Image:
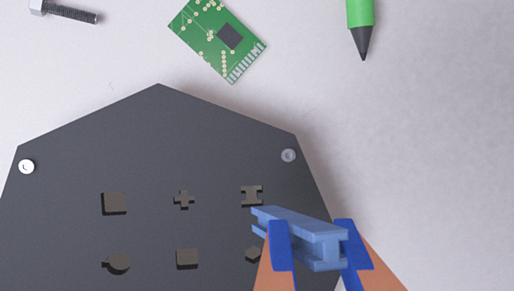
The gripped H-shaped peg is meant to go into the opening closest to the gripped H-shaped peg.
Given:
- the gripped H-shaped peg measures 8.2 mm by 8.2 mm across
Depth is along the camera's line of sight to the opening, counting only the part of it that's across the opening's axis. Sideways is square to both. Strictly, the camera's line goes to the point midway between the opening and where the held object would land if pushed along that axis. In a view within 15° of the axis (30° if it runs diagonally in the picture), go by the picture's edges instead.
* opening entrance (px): (252, 196)
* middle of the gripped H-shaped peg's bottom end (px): (262, 217)
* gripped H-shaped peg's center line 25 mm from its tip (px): (283, 227)
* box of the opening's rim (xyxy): [240, 185, 263, 207]
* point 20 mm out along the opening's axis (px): (257, 210)
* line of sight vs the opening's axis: 16°
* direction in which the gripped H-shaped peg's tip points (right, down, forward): [-0.23, 0.04, 0.97]
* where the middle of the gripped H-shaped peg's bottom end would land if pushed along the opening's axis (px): (254, 195)

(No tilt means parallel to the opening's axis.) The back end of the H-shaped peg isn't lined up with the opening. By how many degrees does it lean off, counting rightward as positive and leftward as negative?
+10°

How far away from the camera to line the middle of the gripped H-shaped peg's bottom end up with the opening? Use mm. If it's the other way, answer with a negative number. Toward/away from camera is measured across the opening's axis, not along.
0.1

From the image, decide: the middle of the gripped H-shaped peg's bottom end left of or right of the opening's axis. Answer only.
right

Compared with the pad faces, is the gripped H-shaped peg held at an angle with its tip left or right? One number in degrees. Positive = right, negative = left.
-14

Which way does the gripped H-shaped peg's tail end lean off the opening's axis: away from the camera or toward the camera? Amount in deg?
toward, 7°

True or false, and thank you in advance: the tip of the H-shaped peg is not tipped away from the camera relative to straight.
False
